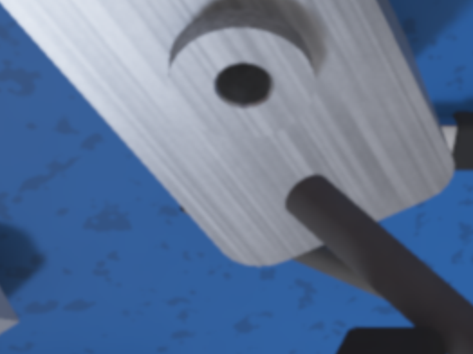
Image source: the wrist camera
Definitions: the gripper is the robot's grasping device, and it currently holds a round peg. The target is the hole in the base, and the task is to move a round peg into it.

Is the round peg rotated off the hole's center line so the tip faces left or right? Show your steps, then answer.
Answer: Tip at (306, 194)
20 mm back along its center line: (416, 291)
If it were straight, that would be at (324, 313)
The difference has a component of 97.4 px right
At about 9.73 px/mm, that's 97.4 / 9.73 = 10.0 mm
Its rear end leans asin(10.0 / 20) = 30° that way, so its tip points left
Answer: Left

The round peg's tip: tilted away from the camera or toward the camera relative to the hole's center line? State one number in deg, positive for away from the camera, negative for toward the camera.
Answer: -7

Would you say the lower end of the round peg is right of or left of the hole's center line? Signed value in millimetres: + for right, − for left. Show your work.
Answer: Tip at (306, 194), hole at (244, 85)
Gap along the axis ≈ 25.7 mm
Pushed straight in, it lands at (290, 84)
Its miss has a component of 46.0 px right
Scale that way ≈ 7.66 px/mm
Offset = 46.0 / 7.66 = 6.0 mm
Answer: +6.0
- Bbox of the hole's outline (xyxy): [216, 64, 271, 105]
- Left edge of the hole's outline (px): (216, 87)
